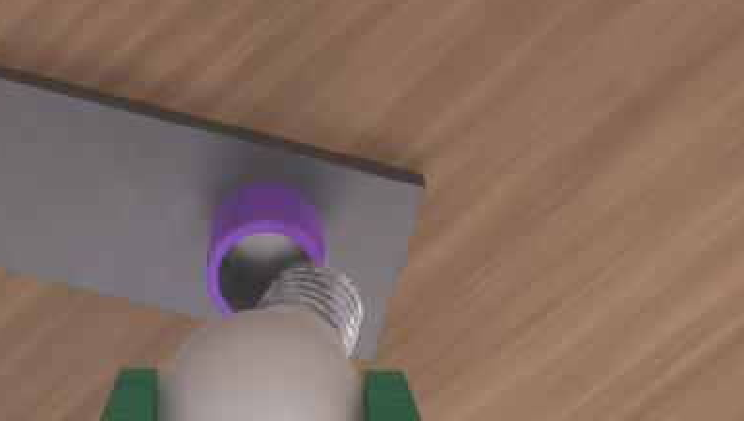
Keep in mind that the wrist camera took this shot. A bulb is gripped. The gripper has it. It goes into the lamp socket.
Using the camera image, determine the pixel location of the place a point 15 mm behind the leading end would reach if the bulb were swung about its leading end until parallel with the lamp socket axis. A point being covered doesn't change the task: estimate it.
(320,358)

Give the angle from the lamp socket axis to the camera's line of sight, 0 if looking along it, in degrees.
25

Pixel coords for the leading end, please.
(315,304)

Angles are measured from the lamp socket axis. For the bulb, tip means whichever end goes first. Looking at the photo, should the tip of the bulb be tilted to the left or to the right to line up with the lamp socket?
To the left.

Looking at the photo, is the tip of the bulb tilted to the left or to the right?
To the right.

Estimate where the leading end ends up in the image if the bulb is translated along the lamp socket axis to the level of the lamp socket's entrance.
(313,276)

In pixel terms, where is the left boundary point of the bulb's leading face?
(269,301)

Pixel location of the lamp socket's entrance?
(266,278)

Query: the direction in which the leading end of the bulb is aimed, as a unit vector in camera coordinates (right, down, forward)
[0.29, -0.22, 0.93]

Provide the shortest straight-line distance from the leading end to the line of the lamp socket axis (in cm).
0.69
